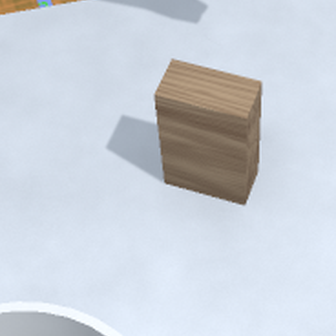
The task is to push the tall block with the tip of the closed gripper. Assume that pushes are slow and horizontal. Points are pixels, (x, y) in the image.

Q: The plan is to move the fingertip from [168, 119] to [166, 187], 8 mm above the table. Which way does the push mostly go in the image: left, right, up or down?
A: down

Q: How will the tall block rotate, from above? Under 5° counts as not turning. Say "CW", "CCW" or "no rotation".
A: CCW
